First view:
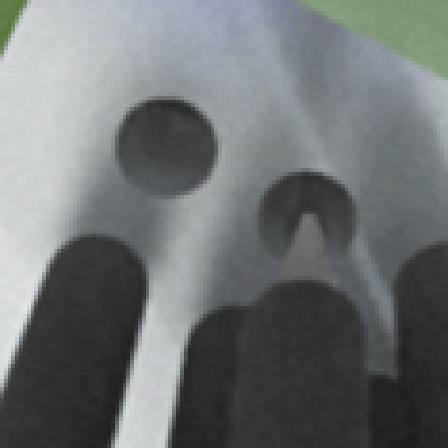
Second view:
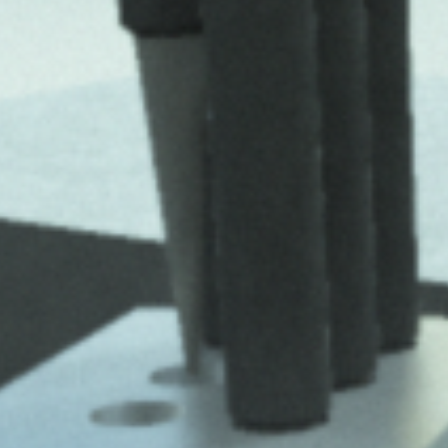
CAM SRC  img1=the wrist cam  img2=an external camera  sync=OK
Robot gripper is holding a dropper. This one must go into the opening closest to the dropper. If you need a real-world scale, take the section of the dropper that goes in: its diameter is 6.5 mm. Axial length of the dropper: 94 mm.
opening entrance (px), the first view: (307, 221)
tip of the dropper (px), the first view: (309, 221)
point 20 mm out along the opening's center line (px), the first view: (304, 294)
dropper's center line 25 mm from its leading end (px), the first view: (304, 315)
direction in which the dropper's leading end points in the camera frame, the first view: [-0.03, -0.39, 0.92]
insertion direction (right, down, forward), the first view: [-0.03, -0.39, 0.92]
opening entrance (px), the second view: (193, 374)
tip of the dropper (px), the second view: (193, 372)
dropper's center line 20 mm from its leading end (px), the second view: (178, 145)
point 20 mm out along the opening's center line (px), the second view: (178, 147)
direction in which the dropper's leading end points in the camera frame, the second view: [0.04, 0.94, 0.34]
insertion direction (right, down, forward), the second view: [0.04, 0.94, 0.34]
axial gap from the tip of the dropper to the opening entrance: 0.2 mm
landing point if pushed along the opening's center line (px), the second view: (193, 374)
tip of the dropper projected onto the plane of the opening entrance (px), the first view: (309, 221)
